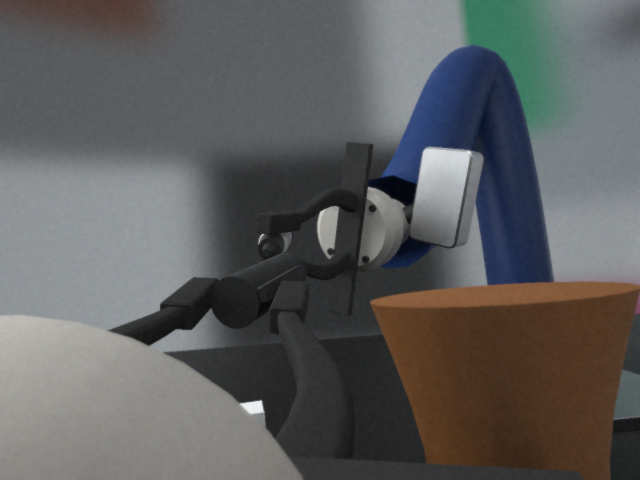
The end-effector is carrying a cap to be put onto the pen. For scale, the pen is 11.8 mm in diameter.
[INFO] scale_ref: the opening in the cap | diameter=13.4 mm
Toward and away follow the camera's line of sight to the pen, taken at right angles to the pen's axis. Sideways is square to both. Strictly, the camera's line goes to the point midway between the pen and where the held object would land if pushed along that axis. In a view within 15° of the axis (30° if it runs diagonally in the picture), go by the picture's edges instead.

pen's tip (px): [266, 252]
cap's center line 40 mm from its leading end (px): [244, 297]
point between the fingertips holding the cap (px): [250, 290]
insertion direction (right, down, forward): [0.04, -0.18, 0.98]
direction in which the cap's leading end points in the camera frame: [0.28, -0.13, 0.95]
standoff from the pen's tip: 12.3 mm
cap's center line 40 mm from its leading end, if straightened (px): [273, 303]
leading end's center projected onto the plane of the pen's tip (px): [290, 265]
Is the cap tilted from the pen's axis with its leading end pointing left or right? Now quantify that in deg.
right, 13.7°
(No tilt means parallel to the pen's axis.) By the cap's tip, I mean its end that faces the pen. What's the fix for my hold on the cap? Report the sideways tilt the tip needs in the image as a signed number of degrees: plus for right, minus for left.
-13.7°
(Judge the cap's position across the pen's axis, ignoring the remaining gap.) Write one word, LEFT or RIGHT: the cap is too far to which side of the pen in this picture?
RIGHT
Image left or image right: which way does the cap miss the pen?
Image right
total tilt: 14.7°
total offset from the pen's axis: 12.3 mm
